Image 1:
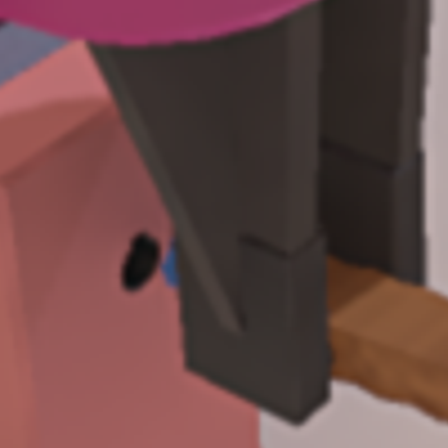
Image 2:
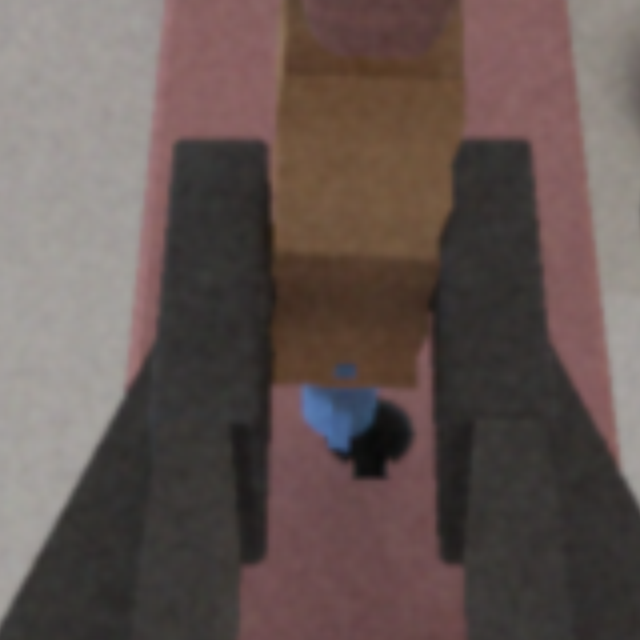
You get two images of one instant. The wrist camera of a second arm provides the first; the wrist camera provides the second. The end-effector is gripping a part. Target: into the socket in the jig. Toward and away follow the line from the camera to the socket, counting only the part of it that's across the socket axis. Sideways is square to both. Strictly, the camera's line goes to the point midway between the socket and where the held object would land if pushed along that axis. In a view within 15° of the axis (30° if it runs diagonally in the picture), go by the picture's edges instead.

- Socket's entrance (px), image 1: (140, 264)
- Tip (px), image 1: (179, 264)
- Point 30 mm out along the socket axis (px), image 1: (353, 369)
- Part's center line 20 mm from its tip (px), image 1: (309, 310)
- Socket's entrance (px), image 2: (369, 432)
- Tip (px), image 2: (338, 405)
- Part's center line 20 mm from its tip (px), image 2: (351, 267)
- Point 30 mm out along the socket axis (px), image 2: (373, 152)
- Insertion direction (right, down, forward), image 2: [0.00, 0.66, 0.75]
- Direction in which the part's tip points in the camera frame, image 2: [-0.05, 0.51, 0.86]
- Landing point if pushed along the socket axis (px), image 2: (338, 434)
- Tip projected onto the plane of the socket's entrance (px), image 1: (154, 252)
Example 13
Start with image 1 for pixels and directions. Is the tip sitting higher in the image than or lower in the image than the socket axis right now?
Higher
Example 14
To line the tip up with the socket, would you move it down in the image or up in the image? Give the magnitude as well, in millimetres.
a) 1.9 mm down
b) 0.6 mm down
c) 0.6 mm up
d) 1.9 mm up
a
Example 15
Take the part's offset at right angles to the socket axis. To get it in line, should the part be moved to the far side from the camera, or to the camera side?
To the camera side, 1.5 mm.
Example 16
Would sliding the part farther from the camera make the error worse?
Yes
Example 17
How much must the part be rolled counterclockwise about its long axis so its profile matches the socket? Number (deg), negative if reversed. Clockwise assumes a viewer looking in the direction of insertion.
0
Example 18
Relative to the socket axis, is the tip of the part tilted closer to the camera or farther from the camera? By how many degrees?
10° farther
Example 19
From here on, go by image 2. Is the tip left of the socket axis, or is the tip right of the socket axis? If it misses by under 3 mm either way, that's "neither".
neither
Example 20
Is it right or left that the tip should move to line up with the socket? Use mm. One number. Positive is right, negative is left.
2.4
